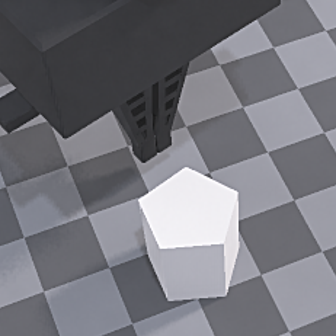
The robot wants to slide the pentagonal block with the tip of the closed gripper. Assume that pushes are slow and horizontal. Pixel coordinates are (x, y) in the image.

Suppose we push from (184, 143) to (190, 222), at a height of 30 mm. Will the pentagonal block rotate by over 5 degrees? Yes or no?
No
